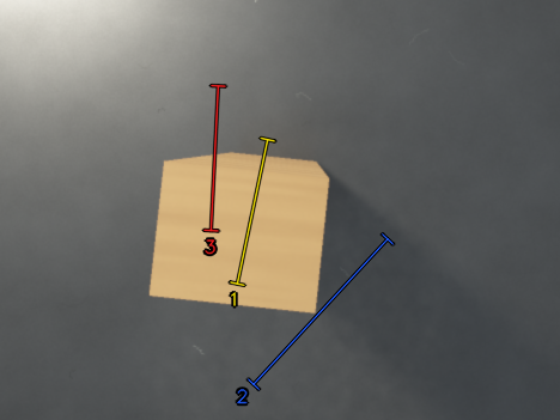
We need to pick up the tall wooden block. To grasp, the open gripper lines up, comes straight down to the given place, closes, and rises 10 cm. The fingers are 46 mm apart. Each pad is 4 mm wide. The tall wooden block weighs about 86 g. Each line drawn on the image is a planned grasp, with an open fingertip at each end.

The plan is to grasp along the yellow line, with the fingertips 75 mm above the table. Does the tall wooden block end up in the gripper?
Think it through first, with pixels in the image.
Open fingertips: (237, 283) and (267, 139)
Way in: clear.
The fingers overlap it by 34 mm from their tips.
Width at the pads: 32 mm
Once gripped, the pads press on it about 5° from head-on.
Weight: about 86 g
Center of mass: (259, 206), 1 mm horizontally from the middle of where it's gripped
The pads can hold that.
Answer: Yes
